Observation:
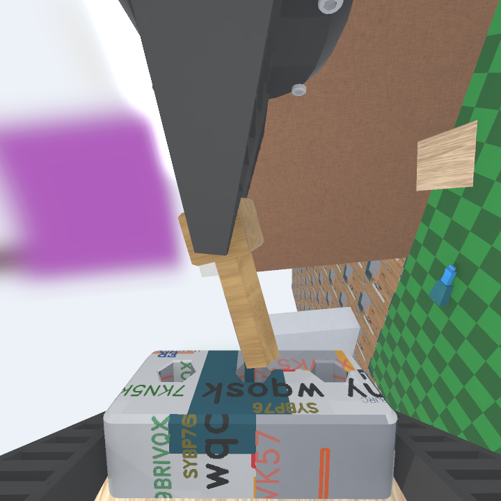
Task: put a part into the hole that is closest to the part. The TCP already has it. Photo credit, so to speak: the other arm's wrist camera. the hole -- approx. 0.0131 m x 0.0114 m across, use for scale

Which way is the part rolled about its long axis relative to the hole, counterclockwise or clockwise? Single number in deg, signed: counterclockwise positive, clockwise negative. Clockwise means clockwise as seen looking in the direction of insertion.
-16.7

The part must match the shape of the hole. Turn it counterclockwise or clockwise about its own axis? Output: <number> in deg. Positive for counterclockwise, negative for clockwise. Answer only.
16.7

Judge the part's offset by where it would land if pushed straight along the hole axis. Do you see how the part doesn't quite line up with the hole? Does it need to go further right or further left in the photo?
It needs to go further left.

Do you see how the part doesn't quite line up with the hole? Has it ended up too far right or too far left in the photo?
It's ended up too far right.

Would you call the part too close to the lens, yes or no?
Yes

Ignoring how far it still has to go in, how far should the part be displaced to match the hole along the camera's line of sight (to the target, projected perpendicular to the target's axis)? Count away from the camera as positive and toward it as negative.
+7.4 mm

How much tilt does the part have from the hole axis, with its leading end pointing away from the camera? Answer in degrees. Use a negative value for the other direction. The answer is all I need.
-0.7

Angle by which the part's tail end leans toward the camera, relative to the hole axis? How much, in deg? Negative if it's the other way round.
-0.7

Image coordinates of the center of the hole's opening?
[253, 370]

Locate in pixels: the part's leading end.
[261, 357]

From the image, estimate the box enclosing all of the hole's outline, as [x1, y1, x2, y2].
[235, 360, 271, 380]

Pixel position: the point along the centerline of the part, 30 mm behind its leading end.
[234, 265]

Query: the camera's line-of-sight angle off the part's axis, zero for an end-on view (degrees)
61.2°

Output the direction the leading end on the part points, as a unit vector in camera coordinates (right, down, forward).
[0.27, 0.96, 0.09]

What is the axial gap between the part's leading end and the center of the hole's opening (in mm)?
9.2 mm

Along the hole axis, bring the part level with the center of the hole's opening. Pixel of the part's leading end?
[261, 384]
